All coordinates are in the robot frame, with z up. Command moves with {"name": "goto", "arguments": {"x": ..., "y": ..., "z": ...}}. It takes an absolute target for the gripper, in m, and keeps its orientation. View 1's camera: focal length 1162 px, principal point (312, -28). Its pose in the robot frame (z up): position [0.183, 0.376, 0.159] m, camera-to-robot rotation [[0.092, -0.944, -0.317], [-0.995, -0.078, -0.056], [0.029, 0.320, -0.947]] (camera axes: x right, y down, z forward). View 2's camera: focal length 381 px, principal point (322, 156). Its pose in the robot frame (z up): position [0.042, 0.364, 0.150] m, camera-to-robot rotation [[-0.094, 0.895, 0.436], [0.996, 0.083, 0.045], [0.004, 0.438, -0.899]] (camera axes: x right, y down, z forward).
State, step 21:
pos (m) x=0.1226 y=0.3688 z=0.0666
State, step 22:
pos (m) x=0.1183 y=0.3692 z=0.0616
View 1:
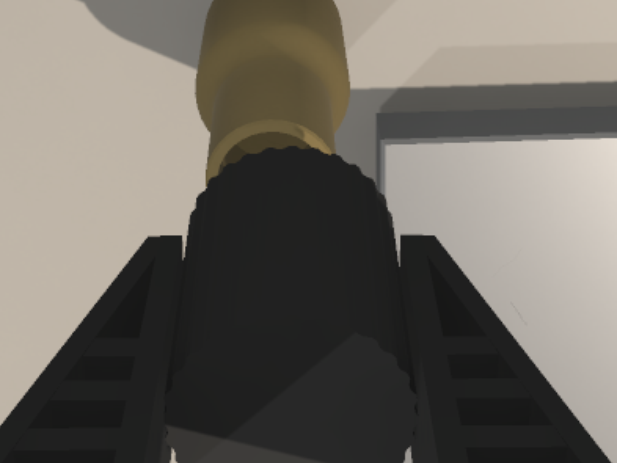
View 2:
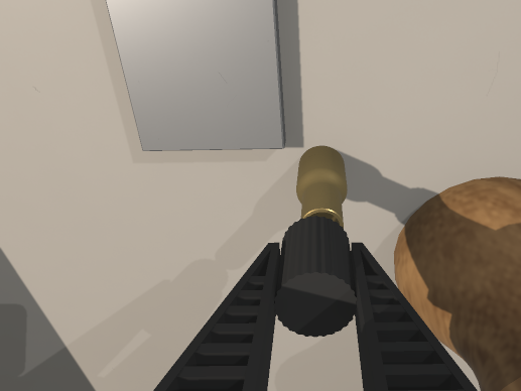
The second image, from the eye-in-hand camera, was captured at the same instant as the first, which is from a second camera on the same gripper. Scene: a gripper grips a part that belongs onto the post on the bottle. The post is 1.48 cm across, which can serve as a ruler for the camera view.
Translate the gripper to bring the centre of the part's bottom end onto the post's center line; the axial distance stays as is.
{"name": "goto", "arguments": {"x": 0.1188, "y": 0.3713, "z": 0.0616}}
